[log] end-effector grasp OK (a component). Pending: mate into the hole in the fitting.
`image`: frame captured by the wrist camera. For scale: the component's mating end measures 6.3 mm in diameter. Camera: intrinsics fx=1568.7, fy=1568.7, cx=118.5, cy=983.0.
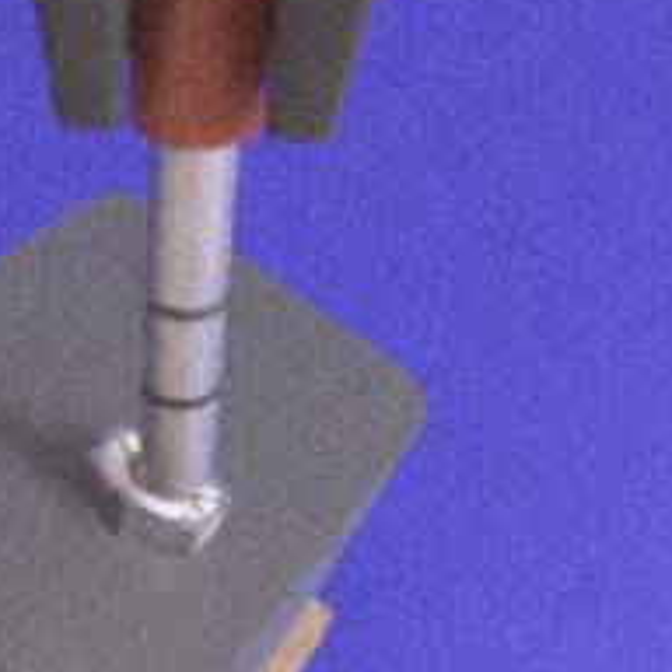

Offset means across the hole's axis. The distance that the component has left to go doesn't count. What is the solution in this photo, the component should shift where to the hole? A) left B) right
A

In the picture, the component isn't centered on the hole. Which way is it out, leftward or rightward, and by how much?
Rightward, 1.2 mm

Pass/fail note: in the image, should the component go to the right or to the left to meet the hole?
To the left

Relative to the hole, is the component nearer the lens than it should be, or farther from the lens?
Nearer

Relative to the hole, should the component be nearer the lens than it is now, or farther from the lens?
Farther

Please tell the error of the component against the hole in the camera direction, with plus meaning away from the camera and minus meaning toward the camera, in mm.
-3.0 mm

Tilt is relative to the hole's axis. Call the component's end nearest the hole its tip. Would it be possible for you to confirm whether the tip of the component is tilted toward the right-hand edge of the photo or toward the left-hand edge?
It is tilted toward the right-hand edge.

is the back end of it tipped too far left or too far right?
left

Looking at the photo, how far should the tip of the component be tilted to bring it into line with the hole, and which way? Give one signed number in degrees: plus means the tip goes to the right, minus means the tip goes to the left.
-20°
